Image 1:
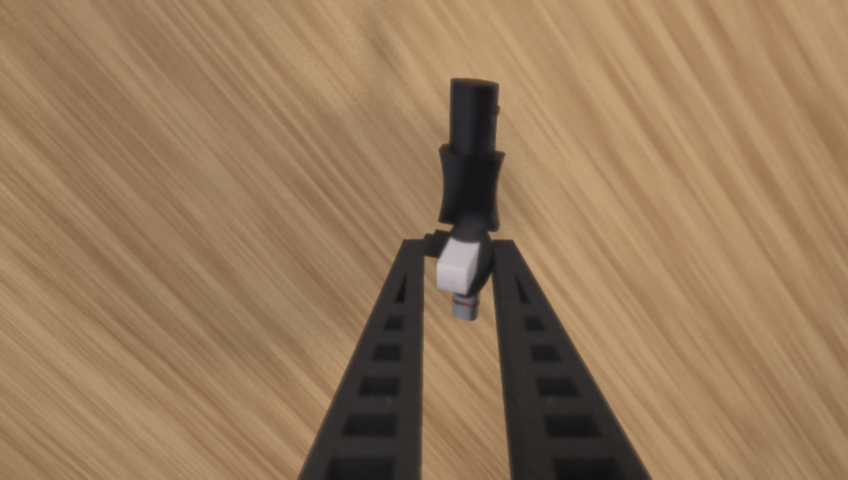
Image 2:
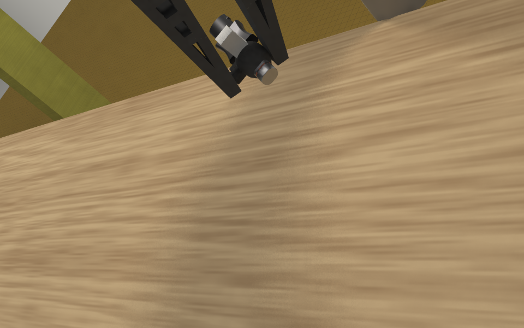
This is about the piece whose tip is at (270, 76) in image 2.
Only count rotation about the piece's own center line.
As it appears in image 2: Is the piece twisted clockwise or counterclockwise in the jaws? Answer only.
counterclockwise
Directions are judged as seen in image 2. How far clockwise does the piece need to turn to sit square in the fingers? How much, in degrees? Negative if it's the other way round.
18
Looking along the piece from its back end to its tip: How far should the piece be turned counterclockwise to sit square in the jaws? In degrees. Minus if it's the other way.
18
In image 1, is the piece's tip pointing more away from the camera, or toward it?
away
